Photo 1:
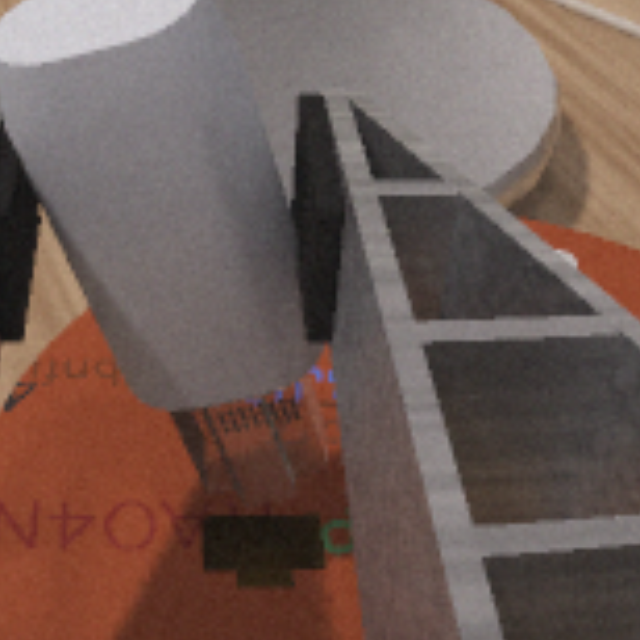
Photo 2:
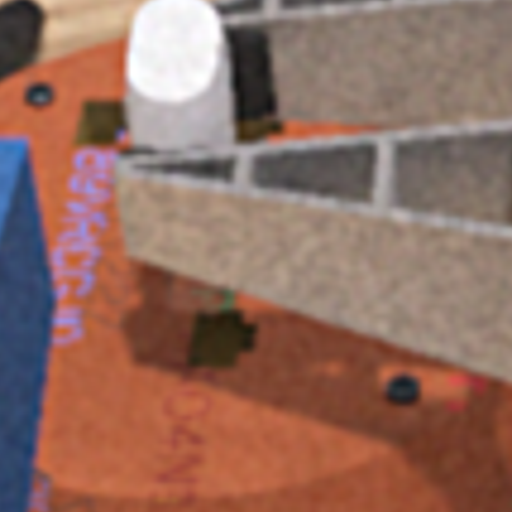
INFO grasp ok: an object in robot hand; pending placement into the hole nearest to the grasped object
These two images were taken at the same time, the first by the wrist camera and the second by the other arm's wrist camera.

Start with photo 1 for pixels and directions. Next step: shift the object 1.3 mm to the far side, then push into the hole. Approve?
No. That move goes the wrong way. Swing the object's top 16° right and 6° to the far side, pivoting on its lower end. Move the object 1.3 mm to the near side. Then guide it straight in.
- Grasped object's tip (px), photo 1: (266, 456)
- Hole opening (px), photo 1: (262, 542)
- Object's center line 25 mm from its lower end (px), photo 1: (195, 275)
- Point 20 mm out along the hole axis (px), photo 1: (274, 404)
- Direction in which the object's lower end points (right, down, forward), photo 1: [0.28, 0.79, 0.55]
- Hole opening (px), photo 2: (215, 337)
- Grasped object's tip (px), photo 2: (198, 275)
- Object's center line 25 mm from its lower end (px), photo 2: (187, 172)
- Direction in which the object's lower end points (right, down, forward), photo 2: [-0.01, 0.52, 0.86]
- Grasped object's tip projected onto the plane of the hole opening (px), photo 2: (206, 338)
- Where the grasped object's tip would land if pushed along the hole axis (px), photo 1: (260, 532)
